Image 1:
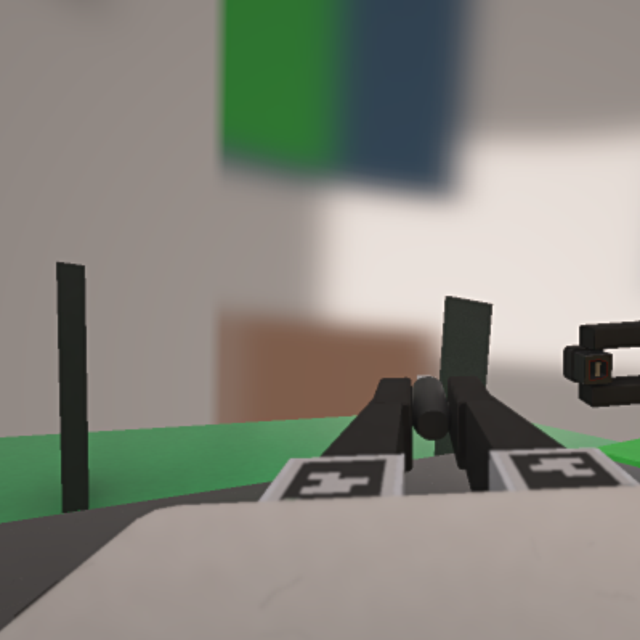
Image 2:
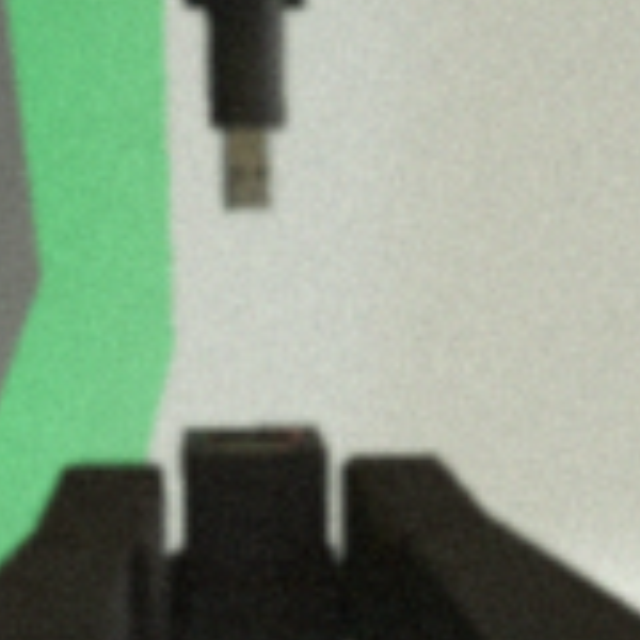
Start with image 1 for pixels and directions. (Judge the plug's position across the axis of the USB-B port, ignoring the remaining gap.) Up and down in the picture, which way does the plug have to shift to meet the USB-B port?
Up
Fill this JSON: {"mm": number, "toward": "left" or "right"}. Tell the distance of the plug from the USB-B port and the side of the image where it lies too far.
{"mm": 81, "toward": "left"}
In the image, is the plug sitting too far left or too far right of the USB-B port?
Left
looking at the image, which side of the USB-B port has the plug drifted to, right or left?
left
